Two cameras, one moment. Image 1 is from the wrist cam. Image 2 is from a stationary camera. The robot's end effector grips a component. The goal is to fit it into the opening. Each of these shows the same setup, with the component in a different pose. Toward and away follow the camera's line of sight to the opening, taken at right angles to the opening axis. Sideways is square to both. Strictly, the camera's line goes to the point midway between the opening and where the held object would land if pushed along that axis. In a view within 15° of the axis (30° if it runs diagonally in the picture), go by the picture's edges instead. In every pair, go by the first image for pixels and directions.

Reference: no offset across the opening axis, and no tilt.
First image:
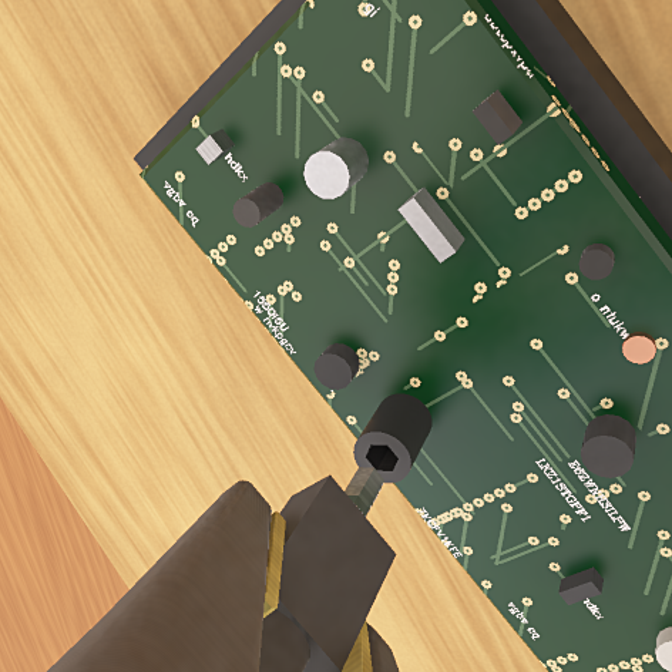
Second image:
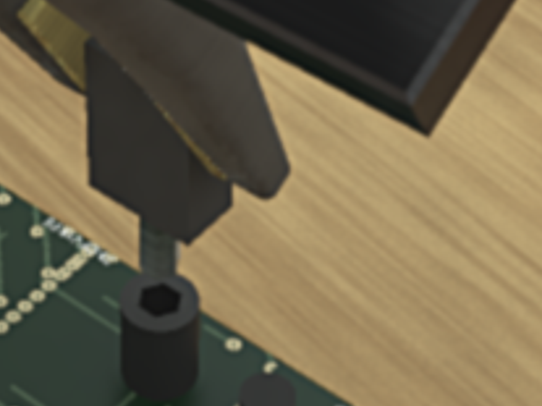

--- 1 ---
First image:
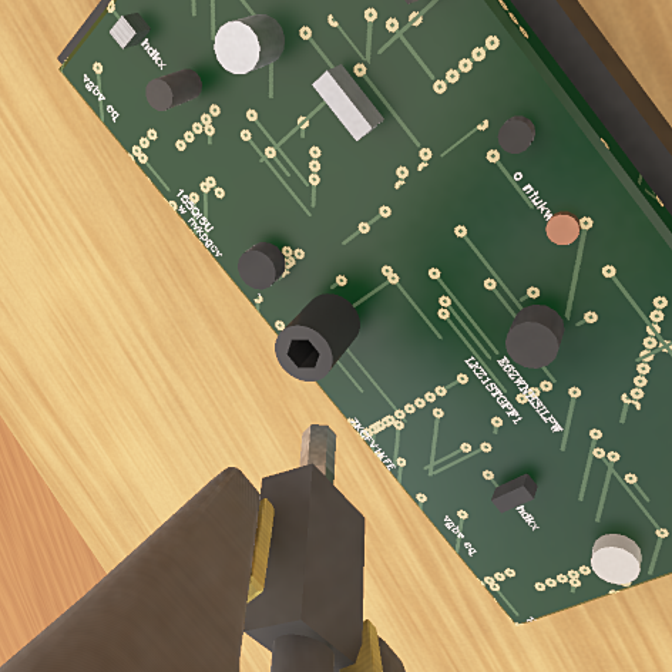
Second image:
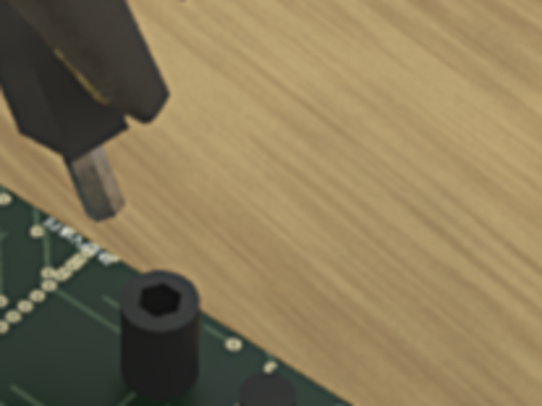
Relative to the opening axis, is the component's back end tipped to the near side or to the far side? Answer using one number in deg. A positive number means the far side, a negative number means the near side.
7
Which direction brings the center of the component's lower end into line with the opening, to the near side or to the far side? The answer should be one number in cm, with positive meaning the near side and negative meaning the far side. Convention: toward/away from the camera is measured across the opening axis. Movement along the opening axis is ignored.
0.50
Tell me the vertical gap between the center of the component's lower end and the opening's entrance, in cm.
0.61

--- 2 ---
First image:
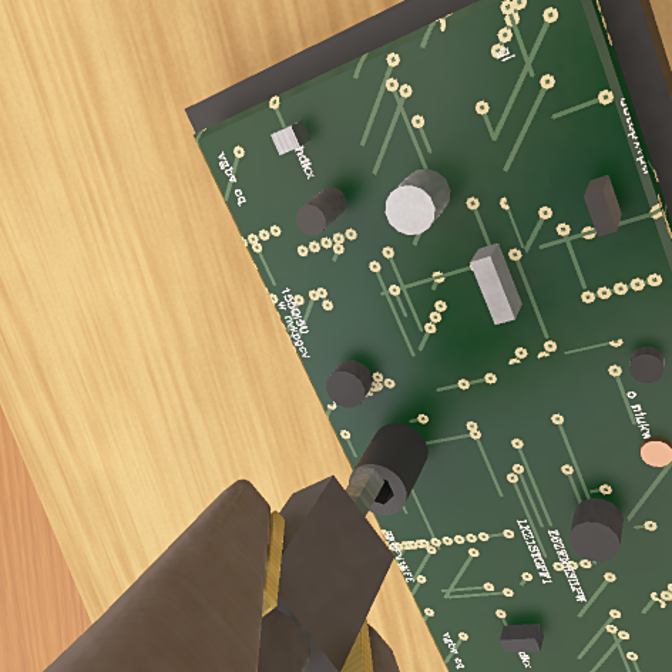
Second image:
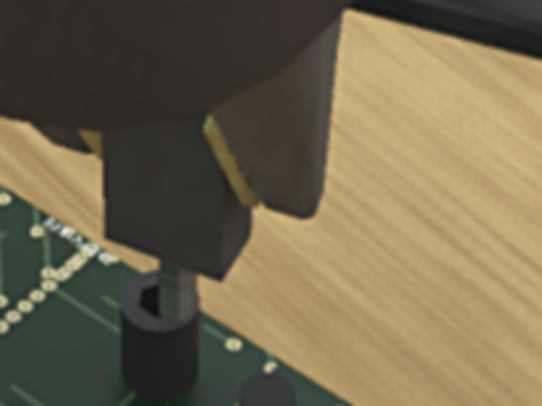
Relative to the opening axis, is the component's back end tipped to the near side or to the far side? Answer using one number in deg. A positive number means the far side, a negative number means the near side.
0
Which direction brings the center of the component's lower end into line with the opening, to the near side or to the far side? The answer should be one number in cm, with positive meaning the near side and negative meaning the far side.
-0.33
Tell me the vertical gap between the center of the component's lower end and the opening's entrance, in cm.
0.26

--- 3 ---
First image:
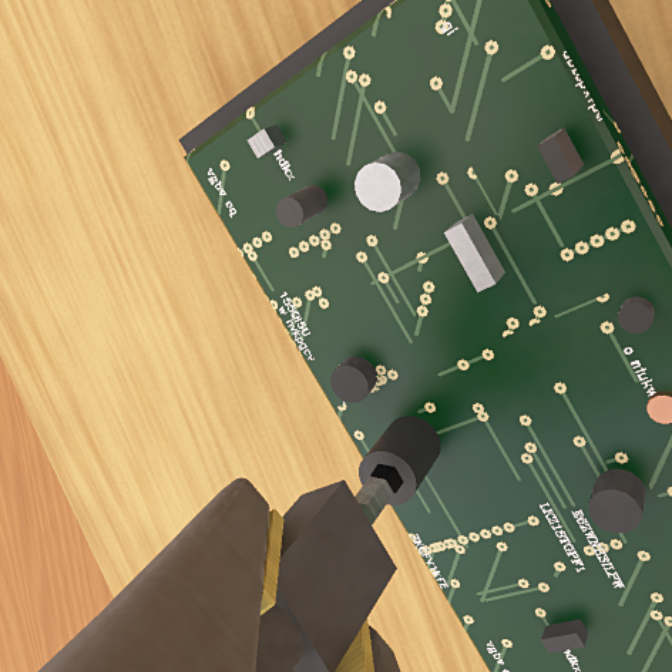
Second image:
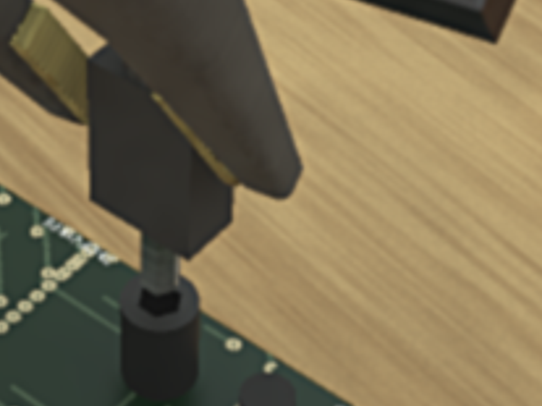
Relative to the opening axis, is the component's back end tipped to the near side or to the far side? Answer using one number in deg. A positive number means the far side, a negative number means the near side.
0
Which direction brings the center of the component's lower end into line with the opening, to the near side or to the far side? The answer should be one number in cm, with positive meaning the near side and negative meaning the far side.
0.00
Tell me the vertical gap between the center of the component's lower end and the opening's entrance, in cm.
0.34

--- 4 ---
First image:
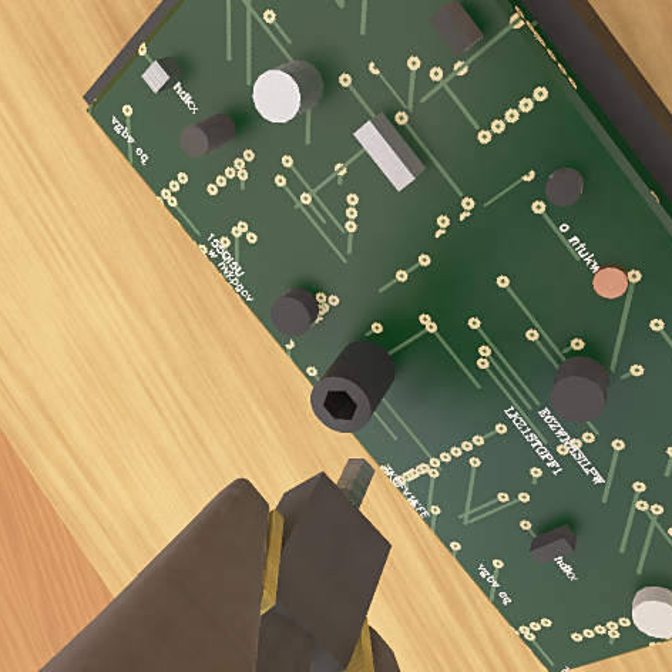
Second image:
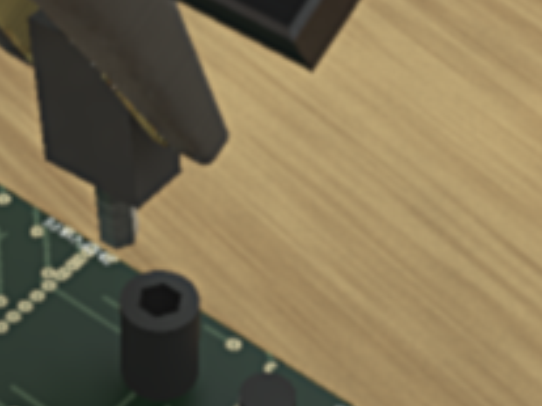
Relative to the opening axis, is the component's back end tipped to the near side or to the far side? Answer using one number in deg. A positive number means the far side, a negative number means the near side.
2
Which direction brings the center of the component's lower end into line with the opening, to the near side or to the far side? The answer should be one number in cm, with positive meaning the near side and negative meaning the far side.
0.77
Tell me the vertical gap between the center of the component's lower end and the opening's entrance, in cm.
0.05

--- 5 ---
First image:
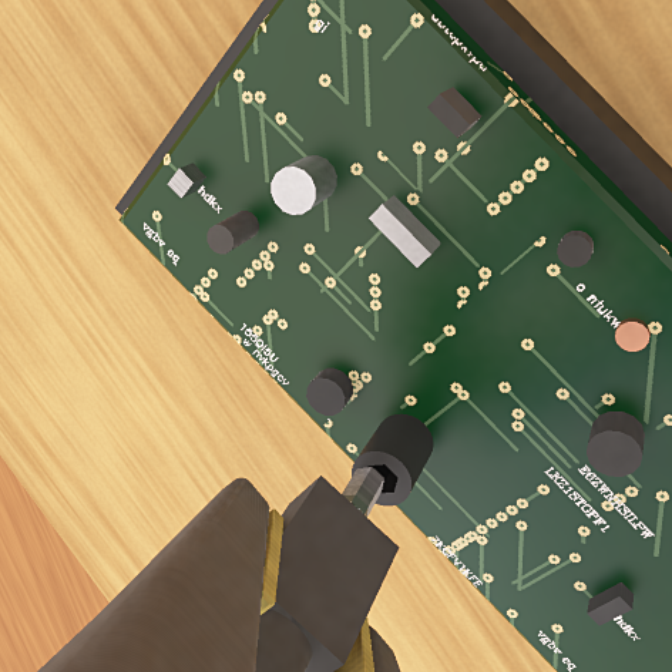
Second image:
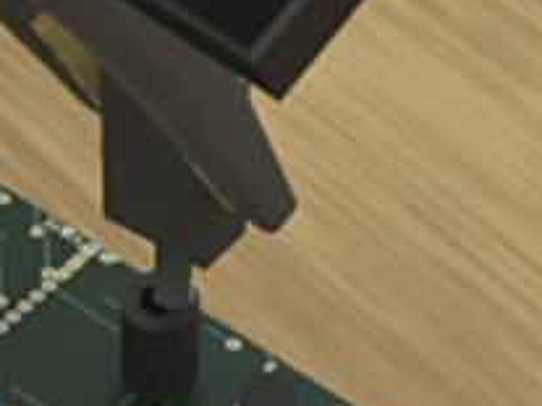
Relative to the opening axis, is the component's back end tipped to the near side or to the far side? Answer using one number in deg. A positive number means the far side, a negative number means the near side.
3
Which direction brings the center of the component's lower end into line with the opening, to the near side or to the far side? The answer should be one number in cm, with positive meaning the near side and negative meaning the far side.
0.10
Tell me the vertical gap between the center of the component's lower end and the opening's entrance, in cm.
0.03
